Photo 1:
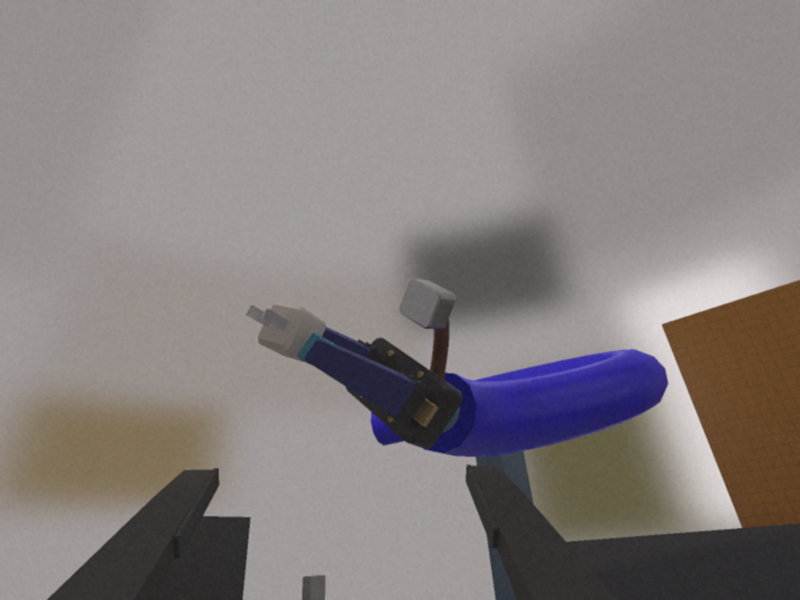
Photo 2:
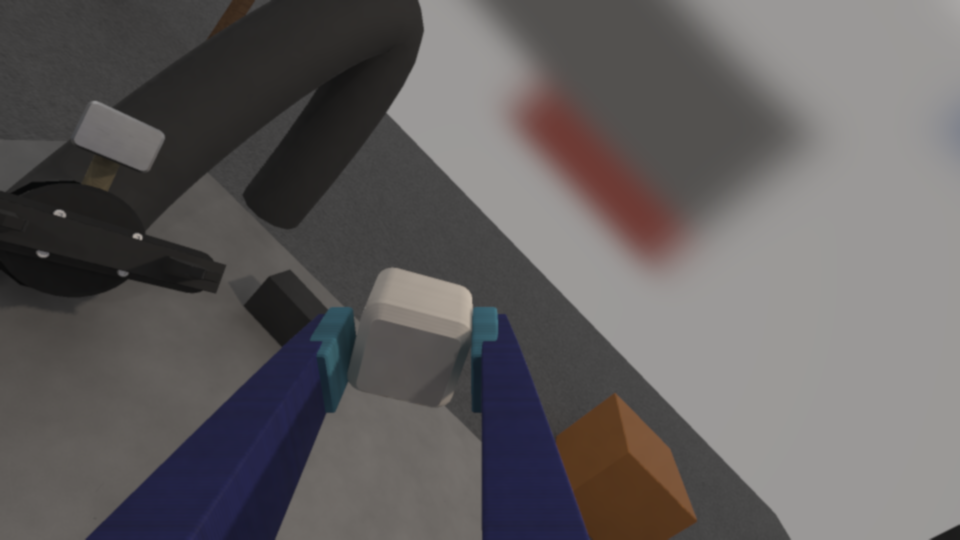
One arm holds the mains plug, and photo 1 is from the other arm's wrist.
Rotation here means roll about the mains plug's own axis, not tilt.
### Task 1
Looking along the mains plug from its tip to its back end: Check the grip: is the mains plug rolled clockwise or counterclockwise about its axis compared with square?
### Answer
Counterclockwise
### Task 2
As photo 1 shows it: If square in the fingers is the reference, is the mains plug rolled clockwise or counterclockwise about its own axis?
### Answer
Counterclockwise
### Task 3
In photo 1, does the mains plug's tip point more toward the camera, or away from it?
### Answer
Toward
